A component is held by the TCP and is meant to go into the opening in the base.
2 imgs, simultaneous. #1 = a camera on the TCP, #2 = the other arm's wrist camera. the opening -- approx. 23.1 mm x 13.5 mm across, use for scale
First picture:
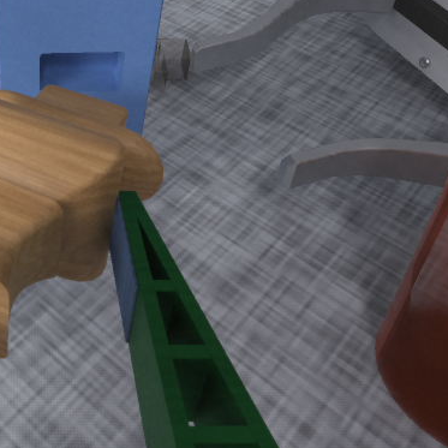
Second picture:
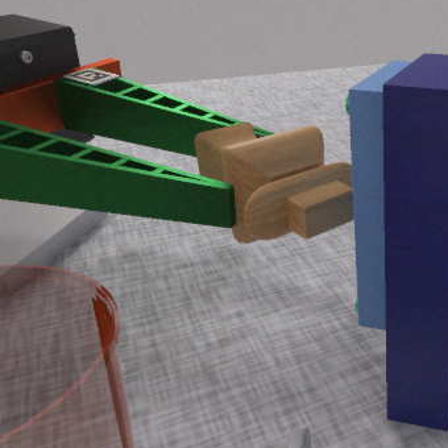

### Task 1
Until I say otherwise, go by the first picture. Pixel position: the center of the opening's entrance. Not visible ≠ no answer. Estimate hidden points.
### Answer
(81, 72)

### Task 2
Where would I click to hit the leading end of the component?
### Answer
(85, 115)

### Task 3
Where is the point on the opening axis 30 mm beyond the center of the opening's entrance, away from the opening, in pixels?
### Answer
(91, 147)

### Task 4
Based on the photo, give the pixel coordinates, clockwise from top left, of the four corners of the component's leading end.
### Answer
(48, 83), (127, 107), (121, 146), (46, 121)

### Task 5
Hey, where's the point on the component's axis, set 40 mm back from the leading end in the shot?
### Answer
(11, 211)

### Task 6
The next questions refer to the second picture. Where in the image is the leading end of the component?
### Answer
(330, 214)

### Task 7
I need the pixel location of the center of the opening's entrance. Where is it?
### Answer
(373, 215)

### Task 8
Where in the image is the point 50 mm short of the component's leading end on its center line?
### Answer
(249, 167)

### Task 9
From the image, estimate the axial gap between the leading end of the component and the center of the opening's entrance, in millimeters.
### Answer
15.9 mm

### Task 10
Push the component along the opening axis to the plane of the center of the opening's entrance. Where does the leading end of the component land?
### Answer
(373, 219)

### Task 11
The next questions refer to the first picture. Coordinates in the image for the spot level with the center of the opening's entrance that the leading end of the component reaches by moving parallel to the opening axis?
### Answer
(80, 77)

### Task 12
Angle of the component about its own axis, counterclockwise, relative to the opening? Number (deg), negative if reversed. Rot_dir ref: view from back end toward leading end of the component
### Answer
-1.2

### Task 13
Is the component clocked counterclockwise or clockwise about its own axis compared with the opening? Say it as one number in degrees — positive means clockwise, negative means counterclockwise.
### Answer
1.2

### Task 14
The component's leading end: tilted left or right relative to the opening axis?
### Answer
Right

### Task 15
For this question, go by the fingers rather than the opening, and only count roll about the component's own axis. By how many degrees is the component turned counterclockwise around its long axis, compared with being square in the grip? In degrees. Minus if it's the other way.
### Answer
-1.1

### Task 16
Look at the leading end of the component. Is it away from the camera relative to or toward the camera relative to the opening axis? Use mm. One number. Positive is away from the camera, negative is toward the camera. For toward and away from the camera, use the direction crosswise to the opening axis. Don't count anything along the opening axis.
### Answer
1.8

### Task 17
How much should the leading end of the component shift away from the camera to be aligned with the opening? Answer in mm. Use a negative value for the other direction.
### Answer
-1.8

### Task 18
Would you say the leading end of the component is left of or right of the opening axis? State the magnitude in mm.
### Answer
Left, 0.6 mm

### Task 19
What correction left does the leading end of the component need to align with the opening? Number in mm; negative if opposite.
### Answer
-0.6

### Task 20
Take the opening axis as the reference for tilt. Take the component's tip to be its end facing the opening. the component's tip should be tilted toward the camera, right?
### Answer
yes

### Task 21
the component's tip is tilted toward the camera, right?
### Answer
no

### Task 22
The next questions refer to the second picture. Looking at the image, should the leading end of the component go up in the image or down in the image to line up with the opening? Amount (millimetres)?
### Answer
Up, 1.5 mm

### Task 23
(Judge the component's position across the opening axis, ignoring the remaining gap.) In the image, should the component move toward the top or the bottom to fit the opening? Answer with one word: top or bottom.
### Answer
top

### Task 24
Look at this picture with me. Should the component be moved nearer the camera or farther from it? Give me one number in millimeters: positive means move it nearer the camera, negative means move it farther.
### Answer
+1.1 mm

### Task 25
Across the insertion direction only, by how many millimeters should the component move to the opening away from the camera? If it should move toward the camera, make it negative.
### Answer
-1.1 mm

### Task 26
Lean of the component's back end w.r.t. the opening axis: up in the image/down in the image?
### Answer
Up
